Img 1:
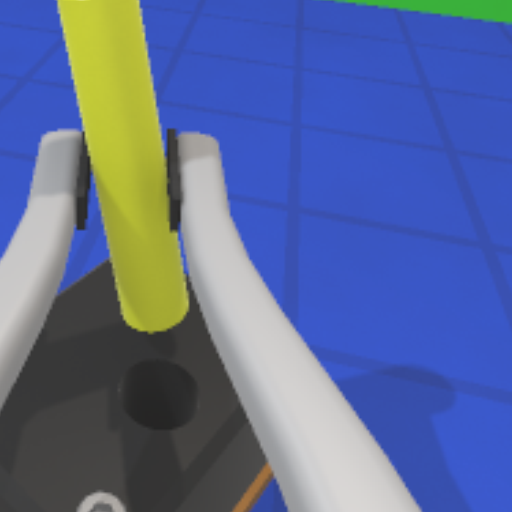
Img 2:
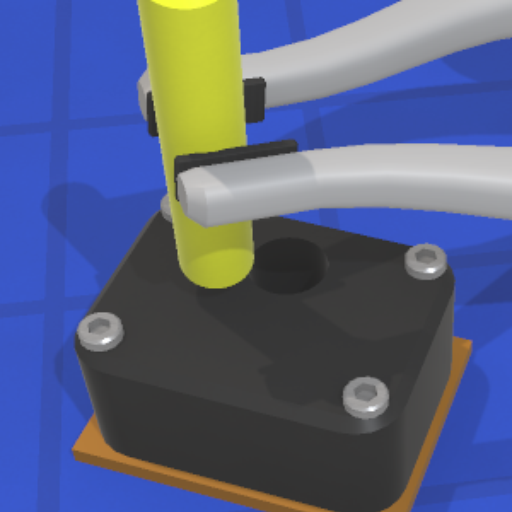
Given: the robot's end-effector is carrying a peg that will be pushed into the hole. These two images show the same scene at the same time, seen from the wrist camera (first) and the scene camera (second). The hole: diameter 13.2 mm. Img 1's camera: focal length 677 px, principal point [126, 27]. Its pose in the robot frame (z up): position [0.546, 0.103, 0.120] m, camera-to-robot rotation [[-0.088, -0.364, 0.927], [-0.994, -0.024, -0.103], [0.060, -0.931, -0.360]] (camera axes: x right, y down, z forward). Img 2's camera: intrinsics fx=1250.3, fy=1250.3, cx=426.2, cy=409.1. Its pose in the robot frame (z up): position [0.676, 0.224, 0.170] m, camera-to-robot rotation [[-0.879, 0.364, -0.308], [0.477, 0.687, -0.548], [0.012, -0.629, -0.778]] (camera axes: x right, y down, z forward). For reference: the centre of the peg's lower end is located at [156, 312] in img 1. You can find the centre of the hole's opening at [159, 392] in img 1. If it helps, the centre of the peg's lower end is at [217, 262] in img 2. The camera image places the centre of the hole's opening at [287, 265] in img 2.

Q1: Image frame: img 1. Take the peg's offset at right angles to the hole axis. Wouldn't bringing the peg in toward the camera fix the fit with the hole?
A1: Yes
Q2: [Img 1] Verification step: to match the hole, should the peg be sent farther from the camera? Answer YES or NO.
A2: NO
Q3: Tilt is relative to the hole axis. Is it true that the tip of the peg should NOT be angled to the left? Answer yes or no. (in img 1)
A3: no
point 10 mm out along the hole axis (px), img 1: [164, 345]
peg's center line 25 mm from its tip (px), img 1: [133, 191]
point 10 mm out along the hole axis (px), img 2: [283, 219]
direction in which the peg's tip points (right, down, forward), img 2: [-0.09, 0.45, 0.89]
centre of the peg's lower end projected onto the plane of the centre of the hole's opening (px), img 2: [221, 286]
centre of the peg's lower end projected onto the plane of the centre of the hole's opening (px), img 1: [154, 336]
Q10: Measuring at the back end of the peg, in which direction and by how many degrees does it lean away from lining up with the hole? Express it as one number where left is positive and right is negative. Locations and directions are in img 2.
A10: -2°
